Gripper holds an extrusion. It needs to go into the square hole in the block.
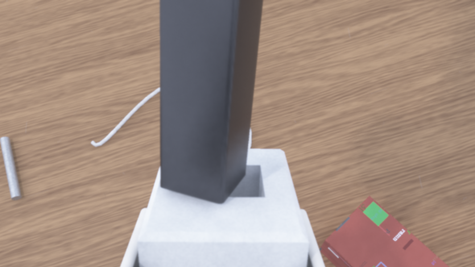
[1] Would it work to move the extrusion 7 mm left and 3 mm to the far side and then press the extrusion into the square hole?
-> Not yet. That move goes the wrong way. Tilt the extrusion's rear end 3 deg left and 3 deg to the far side, pivoting on its tip. Turn it 22 deg counterclockwise, as seen from its rear end. Shift the extrusion 7 mm right and 3 mm to the far side. Then guide it straight in.
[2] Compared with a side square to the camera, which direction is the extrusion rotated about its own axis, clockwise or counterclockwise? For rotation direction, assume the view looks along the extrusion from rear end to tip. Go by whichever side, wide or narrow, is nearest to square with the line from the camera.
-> Clockwise
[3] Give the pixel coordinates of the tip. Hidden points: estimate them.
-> [204, 179]
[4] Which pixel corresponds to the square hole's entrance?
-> [228, 179]
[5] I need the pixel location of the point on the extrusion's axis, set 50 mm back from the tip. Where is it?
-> [213, 6]
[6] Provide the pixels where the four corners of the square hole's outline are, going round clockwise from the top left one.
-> [196, 164], [260, 165], [265, 197], [191, 196]
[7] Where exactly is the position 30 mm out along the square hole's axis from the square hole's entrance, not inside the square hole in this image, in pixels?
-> [229, 85]
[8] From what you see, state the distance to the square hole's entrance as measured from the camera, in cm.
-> 13.9 cm
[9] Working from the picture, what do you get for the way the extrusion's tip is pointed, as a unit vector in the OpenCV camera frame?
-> [-0.08, 0.88, 0.47]
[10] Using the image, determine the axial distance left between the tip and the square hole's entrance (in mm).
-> 2 mm
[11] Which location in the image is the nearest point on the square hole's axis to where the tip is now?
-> [228, 175]
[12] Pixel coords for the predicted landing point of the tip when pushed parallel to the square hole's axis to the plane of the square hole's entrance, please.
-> [204, 184]
